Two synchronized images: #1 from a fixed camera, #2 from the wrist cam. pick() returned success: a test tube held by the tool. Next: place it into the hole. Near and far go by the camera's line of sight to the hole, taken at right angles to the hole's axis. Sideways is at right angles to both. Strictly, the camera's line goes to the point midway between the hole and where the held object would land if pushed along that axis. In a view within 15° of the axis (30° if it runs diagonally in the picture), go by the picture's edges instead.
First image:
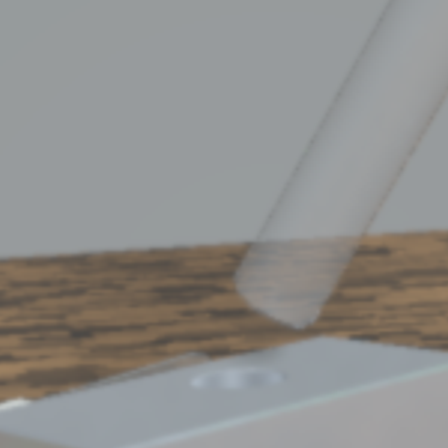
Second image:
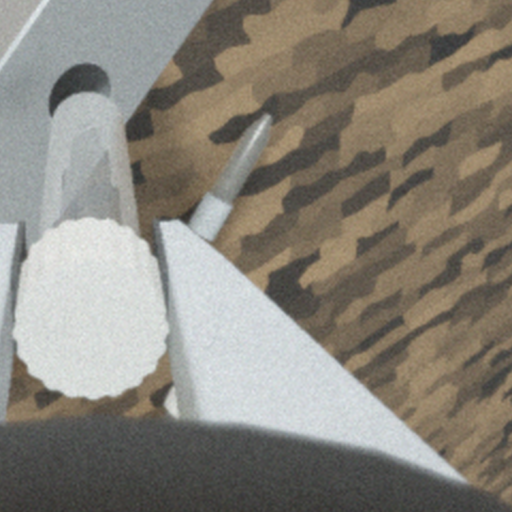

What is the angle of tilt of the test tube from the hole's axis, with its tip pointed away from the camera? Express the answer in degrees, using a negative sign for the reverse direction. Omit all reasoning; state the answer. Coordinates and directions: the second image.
32
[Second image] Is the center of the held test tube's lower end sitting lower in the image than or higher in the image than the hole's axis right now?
lower
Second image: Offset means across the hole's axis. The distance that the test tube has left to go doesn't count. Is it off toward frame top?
No
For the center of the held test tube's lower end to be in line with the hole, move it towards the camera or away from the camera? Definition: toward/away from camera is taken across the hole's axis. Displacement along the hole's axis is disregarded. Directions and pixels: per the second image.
away
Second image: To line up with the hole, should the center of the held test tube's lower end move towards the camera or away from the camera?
away
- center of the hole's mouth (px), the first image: (238, 378)
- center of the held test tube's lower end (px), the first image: (271, 303)
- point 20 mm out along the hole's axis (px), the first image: (232, 260)
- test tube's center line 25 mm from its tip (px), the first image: (343, 178)
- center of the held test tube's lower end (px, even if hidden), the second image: (87, 126)
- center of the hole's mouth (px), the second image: (81, 98)
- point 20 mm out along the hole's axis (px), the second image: (133, 133)
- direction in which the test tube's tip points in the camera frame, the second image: [-0.02, -0.39, 0.92]
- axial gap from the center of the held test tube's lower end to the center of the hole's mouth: 13 mm
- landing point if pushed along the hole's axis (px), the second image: (56, 104)
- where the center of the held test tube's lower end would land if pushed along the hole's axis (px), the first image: (275, 376)
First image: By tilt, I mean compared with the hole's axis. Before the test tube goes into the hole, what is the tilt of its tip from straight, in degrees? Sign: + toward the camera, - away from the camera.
-17°
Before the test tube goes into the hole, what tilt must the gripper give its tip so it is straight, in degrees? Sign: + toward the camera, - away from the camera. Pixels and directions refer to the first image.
+17°
